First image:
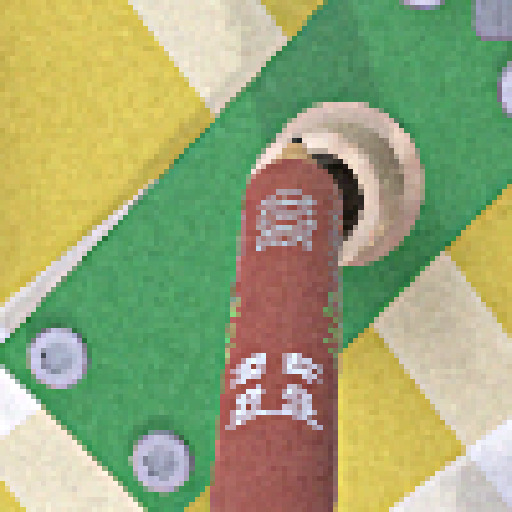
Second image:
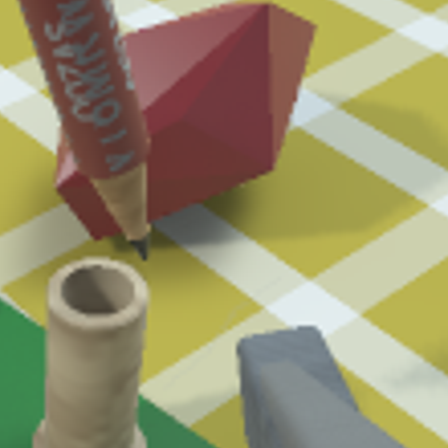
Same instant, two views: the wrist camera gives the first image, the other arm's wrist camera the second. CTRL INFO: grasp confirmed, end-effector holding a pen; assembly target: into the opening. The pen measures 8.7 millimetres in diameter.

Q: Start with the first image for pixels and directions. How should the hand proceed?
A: Swing the pen's tail end 4° to the left and 17° toward the top of the picture, pivoting on its leading end. Move the pen 1.1 mm to the right and 5.6 mm toward the bottom of the picture. Then slide it straight in.
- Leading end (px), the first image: (296, 140)
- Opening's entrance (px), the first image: (313, 201)
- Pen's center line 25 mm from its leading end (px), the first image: (290, 238)
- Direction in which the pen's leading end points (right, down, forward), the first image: [0.00, -0.56, 0.83]
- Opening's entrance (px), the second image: (97, 290)
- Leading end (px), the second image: (144, 257)
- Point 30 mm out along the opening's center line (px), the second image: (109, 80)
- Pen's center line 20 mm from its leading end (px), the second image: (106, 134)
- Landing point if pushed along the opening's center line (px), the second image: (142, 283)
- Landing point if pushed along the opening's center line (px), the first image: (301, 139)
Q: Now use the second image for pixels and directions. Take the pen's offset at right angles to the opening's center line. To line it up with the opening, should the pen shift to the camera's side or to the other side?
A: the camera's side
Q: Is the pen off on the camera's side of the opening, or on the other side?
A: the other side
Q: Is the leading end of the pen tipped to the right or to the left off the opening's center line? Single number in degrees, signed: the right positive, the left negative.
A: 16
